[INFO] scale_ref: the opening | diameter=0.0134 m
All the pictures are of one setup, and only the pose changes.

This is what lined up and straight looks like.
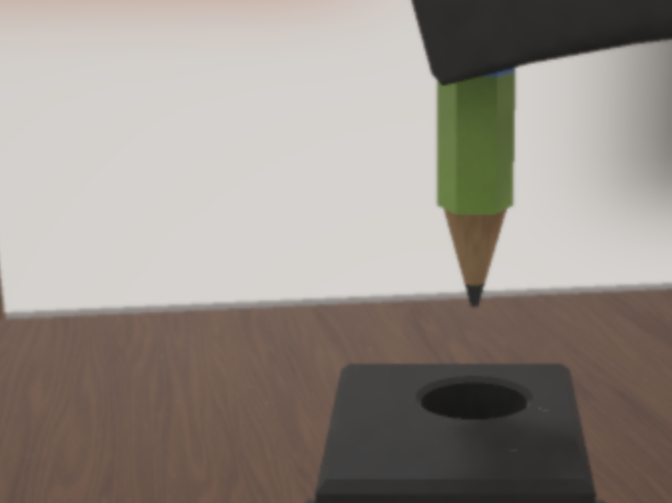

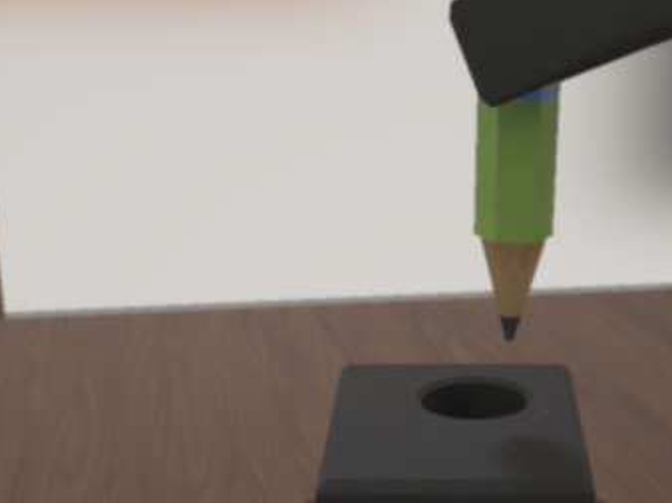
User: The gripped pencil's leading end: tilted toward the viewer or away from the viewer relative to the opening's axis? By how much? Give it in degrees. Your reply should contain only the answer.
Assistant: 2° toward

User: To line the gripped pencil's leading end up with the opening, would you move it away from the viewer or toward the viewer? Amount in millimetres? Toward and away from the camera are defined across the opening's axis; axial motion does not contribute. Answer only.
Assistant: 7.9 mm away

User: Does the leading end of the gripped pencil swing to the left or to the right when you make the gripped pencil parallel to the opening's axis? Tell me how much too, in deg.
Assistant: 1° right
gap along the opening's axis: 10.4 mm

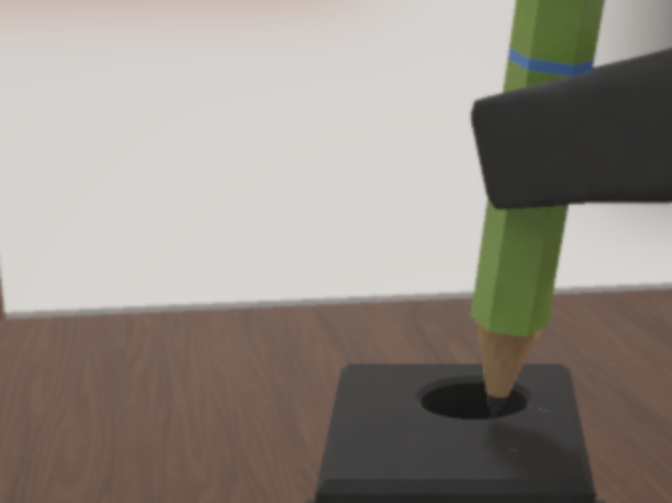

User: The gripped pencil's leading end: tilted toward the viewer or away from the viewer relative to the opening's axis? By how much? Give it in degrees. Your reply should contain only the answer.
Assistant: 4° away

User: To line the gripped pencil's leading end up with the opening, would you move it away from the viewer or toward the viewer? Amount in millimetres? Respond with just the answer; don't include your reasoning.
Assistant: 8.0 mm away

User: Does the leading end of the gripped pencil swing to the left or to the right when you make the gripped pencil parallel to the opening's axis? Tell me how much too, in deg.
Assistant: 7° right
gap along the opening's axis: 0.9 mm

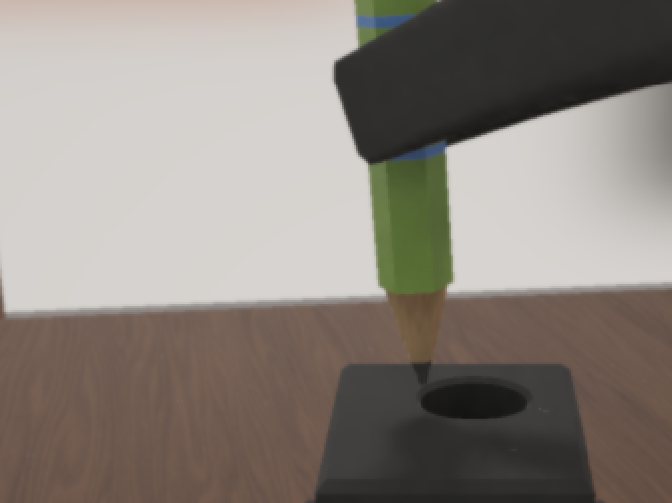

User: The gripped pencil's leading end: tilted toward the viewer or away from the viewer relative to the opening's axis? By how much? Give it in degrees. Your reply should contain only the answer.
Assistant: 2° toward

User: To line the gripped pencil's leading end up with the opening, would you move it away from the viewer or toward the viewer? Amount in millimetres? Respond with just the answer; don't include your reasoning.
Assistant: 4.5 mm away

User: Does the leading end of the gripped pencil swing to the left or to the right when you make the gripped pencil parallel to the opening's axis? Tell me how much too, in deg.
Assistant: 3° left
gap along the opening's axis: 3.5 mm

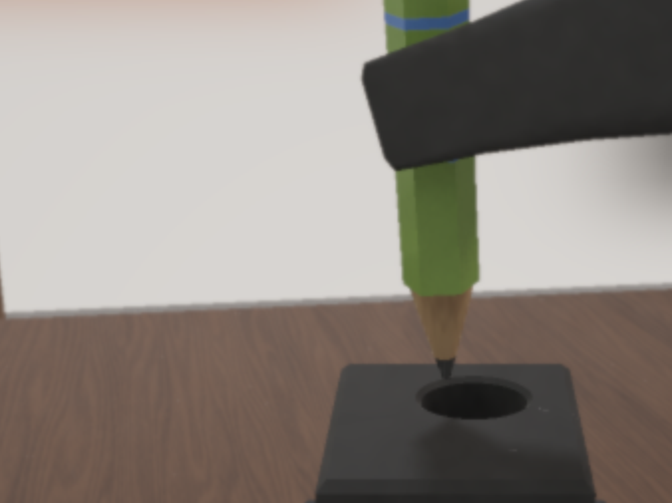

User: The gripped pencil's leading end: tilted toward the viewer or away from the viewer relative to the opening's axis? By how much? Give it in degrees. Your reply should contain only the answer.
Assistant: 5° away

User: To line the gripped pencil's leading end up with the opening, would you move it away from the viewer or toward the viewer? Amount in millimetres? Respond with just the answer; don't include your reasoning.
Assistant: 5.4 mm away

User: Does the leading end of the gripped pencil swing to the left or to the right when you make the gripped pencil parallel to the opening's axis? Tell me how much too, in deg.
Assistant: 3° left
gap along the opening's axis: 4.6 mm

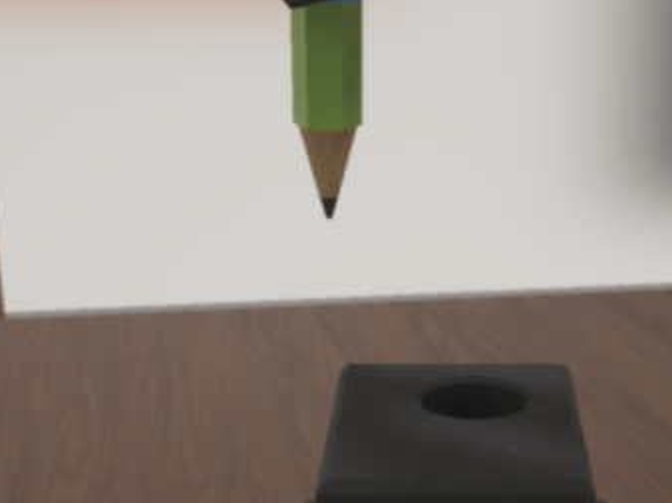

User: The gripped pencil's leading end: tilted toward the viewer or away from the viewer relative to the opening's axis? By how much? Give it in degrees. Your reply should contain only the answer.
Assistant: 0°

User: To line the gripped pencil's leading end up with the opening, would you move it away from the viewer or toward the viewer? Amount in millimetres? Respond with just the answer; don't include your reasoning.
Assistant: 20.8 mm toward

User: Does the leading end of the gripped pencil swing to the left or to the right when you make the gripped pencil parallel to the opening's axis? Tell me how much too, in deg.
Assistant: 2° right
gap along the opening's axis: 17.5 mm

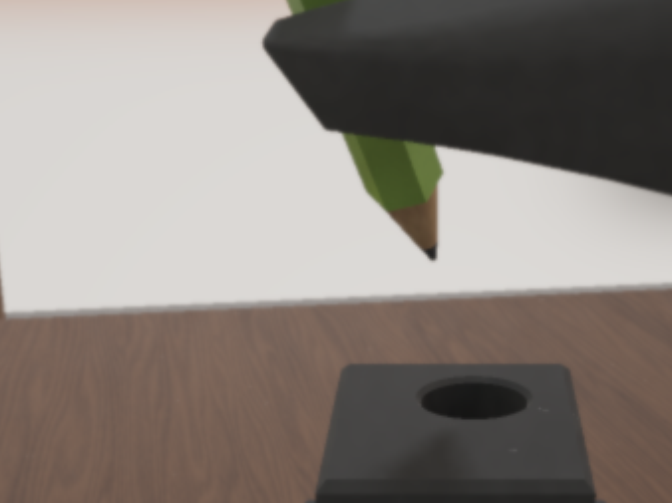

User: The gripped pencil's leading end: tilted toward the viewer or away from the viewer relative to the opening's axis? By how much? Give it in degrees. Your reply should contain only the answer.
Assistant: 30° away

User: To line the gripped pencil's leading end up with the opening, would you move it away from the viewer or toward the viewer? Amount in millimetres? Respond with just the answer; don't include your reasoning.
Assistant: 2.7 mm away

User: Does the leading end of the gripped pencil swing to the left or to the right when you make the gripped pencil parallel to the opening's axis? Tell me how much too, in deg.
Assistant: 14° left
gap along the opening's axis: 18.5 mm
